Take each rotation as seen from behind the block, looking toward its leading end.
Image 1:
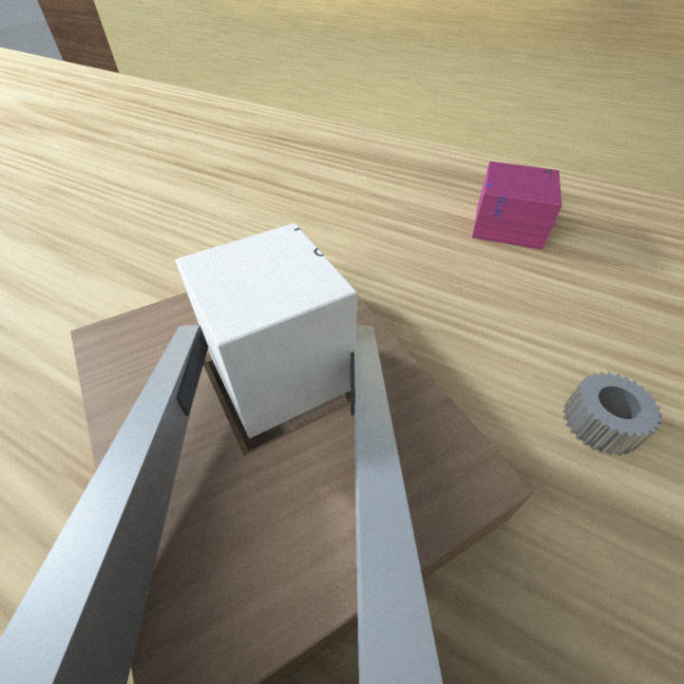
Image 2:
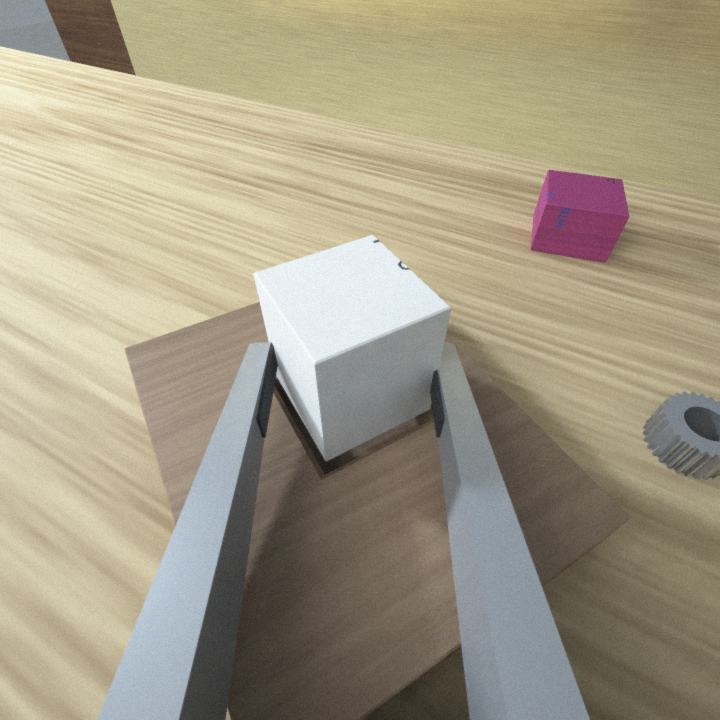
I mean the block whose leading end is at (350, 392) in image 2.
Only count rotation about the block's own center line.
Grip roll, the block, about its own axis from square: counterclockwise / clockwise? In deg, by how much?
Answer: 29.9 degrees counterclockwise
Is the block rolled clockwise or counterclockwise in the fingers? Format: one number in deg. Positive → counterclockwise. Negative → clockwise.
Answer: 29.9
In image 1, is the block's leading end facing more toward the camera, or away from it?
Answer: away
